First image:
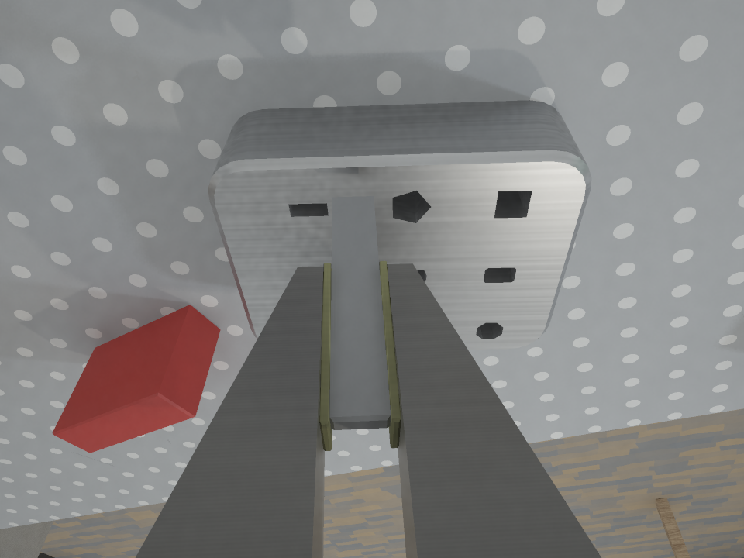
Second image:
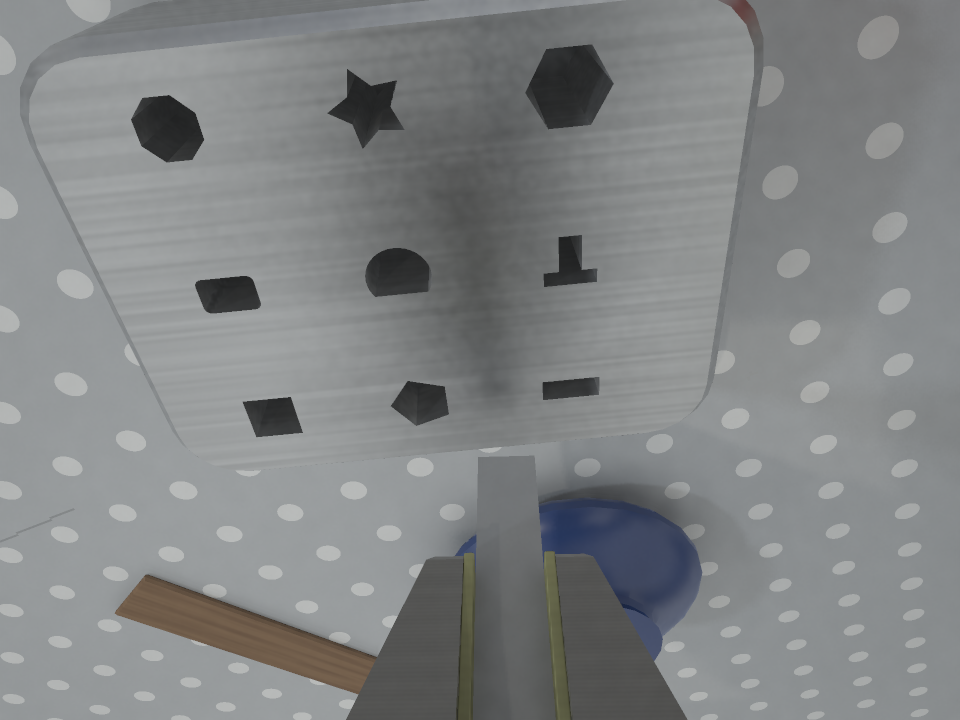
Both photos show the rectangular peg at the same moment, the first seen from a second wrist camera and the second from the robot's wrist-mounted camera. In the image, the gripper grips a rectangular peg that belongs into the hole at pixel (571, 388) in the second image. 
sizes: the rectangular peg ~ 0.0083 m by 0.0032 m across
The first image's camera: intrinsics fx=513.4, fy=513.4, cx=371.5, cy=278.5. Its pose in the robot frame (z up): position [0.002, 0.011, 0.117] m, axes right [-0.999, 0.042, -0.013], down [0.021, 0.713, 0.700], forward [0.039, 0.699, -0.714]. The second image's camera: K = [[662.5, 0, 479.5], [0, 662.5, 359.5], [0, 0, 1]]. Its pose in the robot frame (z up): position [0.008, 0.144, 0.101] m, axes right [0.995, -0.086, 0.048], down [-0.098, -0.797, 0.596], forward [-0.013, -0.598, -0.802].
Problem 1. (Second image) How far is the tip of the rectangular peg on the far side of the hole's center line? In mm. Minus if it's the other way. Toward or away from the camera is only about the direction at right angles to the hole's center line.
+6

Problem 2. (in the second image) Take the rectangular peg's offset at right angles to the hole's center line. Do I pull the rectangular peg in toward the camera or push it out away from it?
Pull it in toward the camera, 6 mm.

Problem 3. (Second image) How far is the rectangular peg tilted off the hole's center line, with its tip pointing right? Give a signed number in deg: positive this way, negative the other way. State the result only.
+3

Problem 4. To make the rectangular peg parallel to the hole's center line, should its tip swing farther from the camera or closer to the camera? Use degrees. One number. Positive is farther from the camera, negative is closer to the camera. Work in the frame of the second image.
-2

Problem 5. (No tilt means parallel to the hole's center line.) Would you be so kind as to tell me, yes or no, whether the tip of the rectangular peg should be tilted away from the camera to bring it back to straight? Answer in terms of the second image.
No

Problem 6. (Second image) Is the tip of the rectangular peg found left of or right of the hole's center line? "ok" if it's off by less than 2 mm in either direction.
Left

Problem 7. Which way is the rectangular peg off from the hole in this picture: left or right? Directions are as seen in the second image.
left

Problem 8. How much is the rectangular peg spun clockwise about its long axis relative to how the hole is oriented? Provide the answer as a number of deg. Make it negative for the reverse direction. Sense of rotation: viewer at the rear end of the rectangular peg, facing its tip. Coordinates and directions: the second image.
+2

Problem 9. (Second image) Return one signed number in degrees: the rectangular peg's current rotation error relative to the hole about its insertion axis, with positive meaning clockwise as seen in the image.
2
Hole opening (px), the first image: (308, 210)
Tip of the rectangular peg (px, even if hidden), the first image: (353, 201)
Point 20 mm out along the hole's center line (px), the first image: (298, 271)
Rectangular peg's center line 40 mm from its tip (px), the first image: (358, 366)
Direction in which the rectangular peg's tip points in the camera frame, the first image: [-0.05, -0.72, 0.69]
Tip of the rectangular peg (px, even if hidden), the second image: (506, 461)
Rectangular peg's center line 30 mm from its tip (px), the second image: (512, 650)
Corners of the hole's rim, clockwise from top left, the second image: (542, 382), (599, 376), (599, 394), (543, 400)
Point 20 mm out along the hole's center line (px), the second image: (596, 488)
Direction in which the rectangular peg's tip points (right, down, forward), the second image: [0.01, -0.57, 0.82]
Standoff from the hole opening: 7 mm
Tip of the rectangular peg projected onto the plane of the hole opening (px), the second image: (502, 429)
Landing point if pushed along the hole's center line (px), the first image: (354, 182)

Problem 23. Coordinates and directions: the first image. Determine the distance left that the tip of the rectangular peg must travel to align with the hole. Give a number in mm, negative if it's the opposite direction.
+9

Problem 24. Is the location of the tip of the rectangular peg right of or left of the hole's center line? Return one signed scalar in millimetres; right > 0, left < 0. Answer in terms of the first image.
+9
